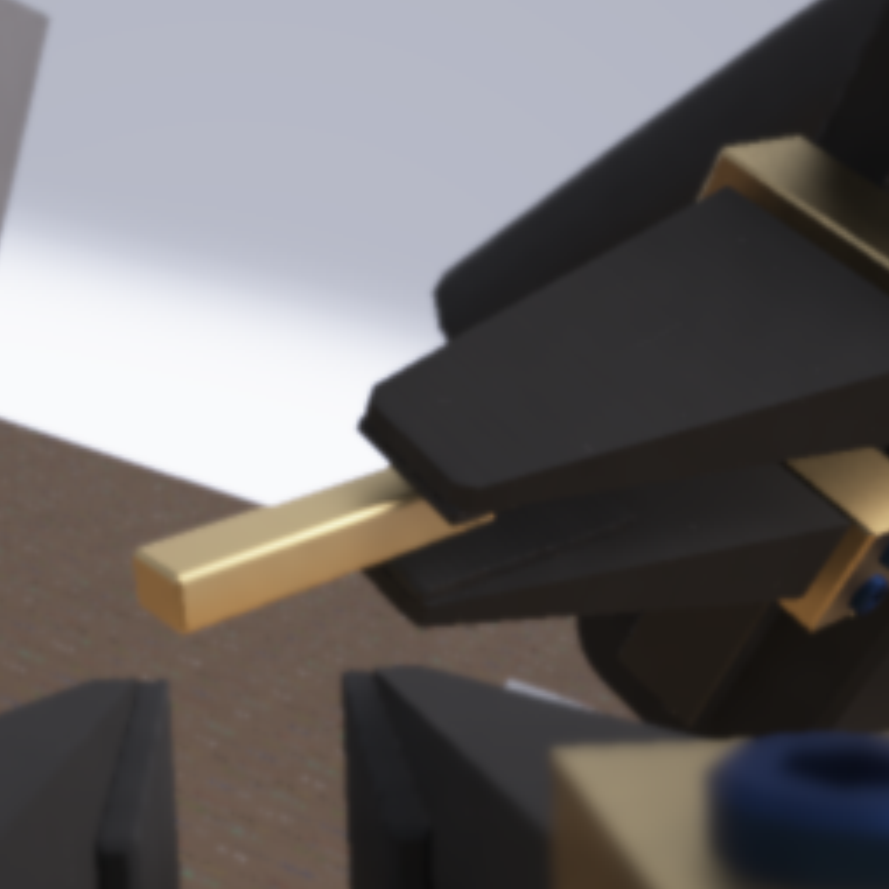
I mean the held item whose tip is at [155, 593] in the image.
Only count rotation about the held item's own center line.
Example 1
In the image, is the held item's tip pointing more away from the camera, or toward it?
Toward
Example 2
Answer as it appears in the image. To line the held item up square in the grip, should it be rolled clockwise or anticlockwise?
Clockwise
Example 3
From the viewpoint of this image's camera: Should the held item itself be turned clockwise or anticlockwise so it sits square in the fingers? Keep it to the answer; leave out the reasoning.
Clockwise
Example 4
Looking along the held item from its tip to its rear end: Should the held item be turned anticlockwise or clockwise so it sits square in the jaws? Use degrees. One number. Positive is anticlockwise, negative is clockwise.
-23
